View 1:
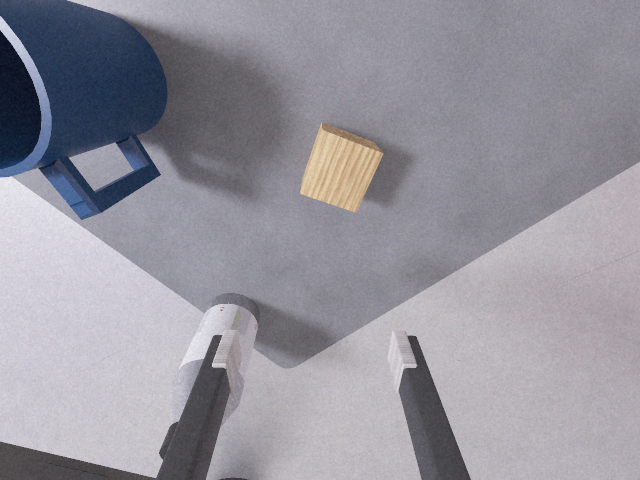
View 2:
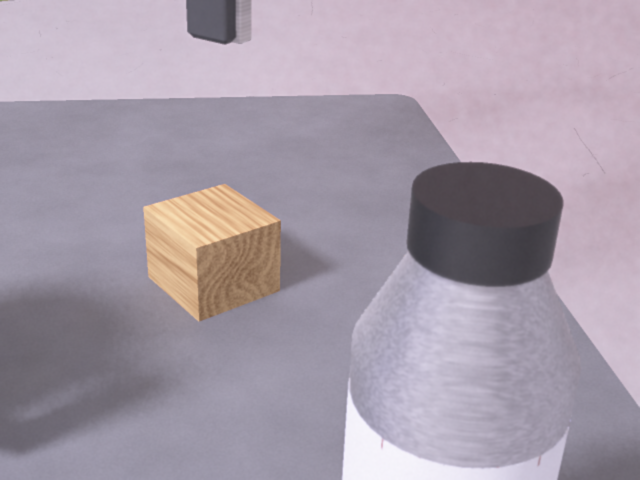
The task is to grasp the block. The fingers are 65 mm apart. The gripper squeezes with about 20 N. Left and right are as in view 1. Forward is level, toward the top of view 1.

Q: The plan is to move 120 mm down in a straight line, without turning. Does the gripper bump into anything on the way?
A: No.
